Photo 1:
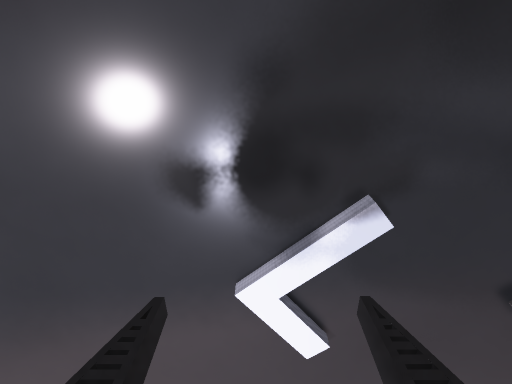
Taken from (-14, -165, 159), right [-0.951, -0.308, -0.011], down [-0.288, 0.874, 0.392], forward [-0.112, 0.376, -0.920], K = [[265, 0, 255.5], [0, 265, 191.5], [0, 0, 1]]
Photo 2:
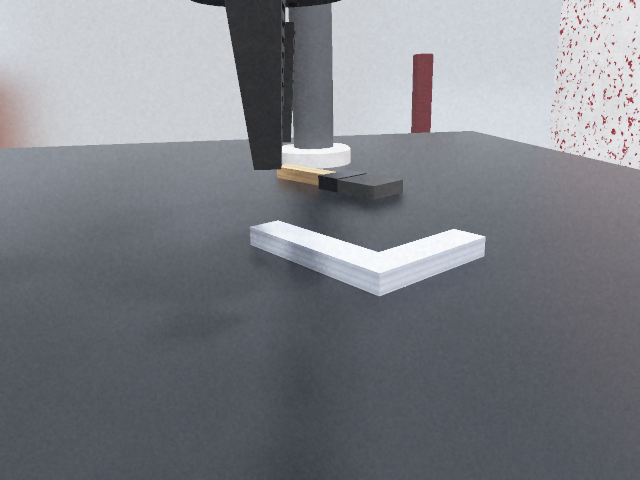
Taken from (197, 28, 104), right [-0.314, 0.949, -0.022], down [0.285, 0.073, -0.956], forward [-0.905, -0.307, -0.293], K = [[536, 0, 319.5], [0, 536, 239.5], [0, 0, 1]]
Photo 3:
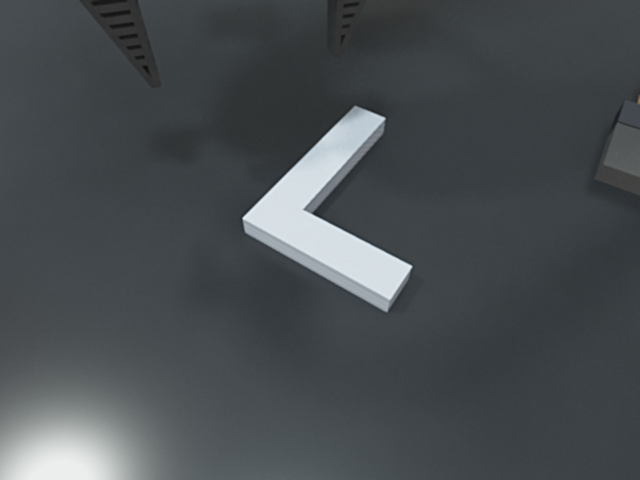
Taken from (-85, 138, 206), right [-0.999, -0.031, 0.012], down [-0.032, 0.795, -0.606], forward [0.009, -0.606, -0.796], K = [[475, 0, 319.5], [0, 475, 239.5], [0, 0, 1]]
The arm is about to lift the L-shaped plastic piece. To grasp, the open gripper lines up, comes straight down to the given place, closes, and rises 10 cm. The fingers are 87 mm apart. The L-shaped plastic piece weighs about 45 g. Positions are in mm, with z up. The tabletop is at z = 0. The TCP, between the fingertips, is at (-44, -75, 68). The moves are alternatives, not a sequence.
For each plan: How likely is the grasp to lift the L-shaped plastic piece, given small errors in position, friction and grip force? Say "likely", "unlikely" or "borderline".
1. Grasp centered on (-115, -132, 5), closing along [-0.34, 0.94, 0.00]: unlikely
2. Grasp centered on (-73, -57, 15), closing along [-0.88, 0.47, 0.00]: unlikely
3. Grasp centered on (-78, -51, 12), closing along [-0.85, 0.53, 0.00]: borderline
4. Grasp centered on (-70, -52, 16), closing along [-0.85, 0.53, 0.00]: unlikely
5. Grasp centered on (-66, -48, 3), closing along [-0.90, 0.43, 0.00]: likely
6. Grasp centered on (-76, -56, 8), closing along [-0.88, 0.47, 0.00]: likely
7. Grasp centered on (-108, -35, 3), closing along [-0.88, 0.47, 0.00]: unlikely
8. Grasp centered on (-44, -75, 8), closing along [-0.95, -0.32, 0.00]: unlikely
